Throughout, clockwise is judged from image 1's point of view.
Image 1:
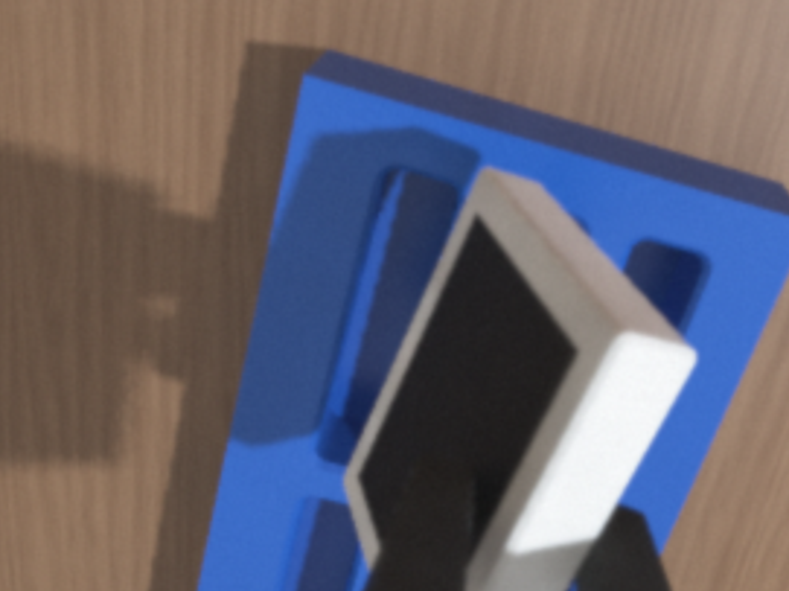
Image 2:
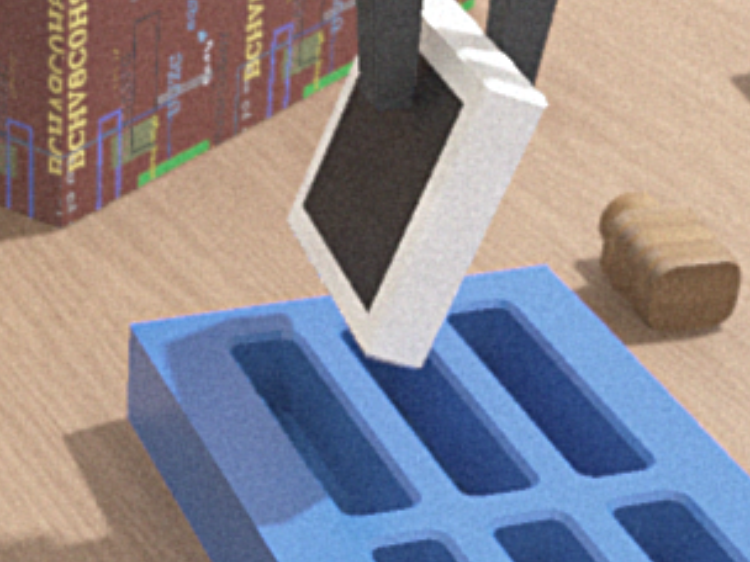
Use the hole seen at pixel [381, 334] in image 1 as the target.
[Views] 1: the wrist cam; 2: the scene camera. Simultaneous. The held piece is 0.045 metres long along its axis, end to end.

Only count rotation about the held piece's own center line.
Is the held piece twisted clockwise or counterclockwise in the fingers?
clockwise
